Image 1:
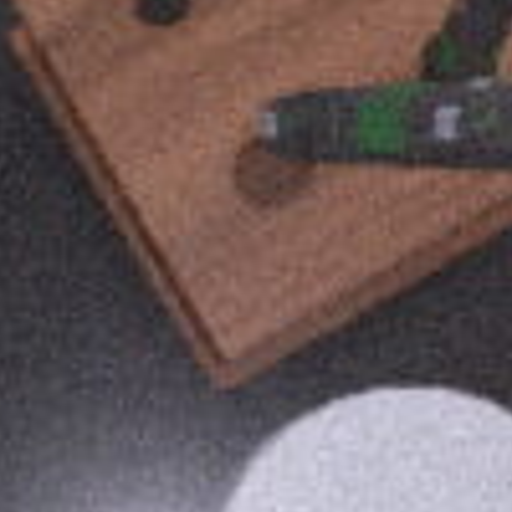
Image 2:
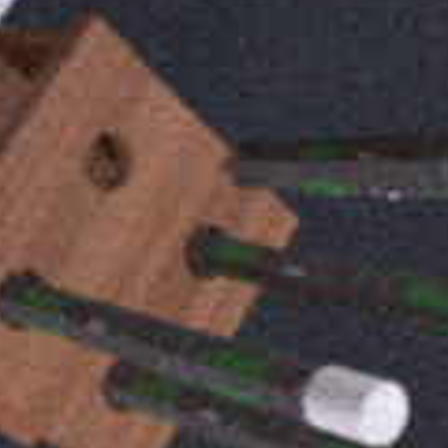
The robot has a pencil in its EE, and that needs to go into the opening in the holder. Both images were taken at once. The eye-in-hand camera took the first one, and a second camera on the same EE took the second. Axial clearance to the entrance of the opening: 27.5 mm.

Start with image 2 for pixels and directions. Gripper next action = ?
Swing the pencil's back end 3 degrees down in the image and 21 degrees away from the camera, pivoting on its leading end. Move the pencil 3 mm down in the image and 3 mm toward the camera. Then slide it straight in.
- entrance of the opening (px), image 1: [271, 171]
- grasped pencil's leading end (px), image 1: [249, 125]
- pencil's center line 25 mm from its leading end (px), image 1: [321, 125]
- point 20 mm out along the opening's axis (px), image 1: [280, 136]
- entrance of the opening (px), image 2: [109, 162]
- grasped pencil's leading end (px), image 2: [220, 165]
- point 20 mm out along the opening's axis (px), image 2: [175, 173]
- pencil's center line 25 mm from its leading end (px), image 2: [273, 165]
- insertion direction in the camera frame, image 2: [-0.68, -0.10, 0.72]
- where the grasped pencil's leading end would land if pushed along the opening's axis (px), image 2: [126, 150]
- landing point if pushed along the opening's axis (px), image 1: [240, 174]
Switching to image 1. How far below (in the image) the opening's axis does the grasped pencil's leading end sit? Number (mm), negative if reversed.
1
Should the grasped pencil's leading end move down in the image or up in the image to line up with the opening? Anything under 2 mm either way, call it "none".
none
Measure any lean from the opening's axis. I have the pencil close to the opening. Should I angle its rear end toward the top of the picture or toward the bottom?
Top
